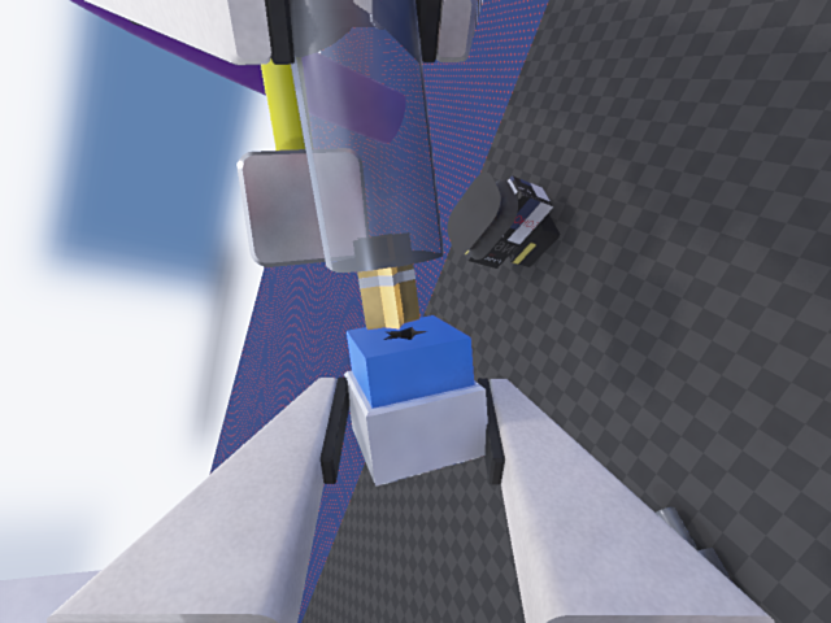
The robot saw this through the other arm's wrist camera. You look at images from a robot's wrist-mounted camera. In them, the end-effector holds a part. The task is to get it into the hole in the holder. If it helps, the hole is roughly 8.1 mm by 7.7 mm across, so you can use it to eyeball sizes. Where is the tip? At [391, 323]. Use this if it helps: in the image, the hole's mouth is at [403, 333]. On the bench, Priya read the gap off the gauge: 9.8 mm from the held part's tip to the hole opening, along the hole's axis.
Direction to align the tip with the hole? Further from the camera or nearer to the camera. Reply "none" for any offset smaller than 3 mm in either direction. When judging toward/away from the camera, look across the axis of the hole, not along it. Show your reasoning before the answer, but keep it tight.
Tip at [391, 323], hole at [403, 333]
Gap along the axis ≈ 9.8 mm
Pushed straight in, it lands at [399, 391]
Its miss has a component of 54.6 px nearer to the camera
Scale that way ≈ 1.96 px/mm
Offset = 54.6 / 1.96 = 27.9 mm
So: further
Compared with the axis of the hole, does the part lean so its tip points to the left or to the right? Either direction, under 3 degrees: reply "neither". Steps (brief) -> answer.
Tip at [391, 323]
30 mm back along its center line: [356, 77]
If it were straight, that would be at [363, 76]
The difference has a component of 7.1 px to the left
At about 8.57 px/mm, that's 7.1 / 8.57 = 0.8 mm
Its tail end leans asin(0.8 / 30) = 2° that way, so its tip points to the right
So: neither
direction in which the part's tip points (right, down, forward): [0.13, 0.97, 0.23]
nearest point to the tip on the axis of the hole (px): [398, 285]
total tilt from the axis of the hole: 2 degrees
